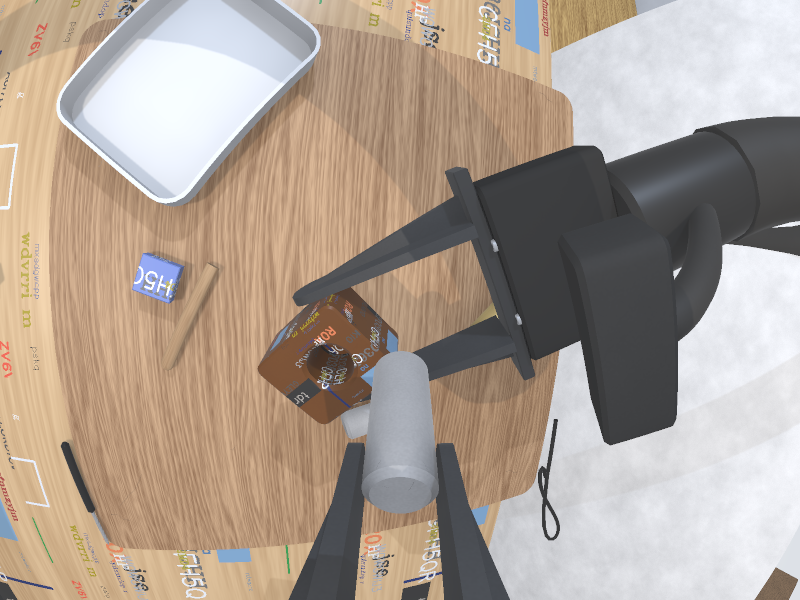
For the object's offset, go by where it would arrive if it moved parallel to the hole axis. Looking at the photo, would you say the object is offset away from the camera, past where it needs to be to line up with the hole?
No
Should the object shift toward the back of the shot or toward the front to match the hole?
Toward the back
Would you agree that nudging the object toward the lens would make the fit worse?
Yes
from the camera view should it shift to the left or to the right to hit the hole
to the left
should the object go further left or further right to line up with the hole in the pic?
further left
